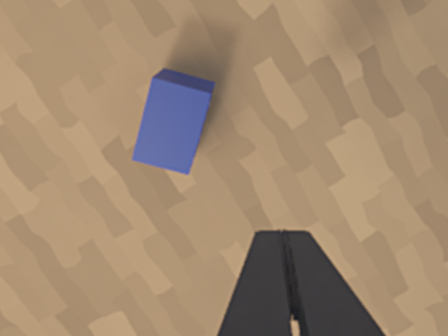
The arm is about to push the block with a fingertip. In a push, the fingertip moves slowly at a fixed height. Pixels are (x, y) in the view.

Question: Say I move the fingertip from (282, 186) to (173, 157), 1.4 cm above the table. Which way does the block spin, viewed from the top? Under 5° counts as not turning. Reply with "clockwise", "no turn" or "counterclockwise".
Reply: clockwise
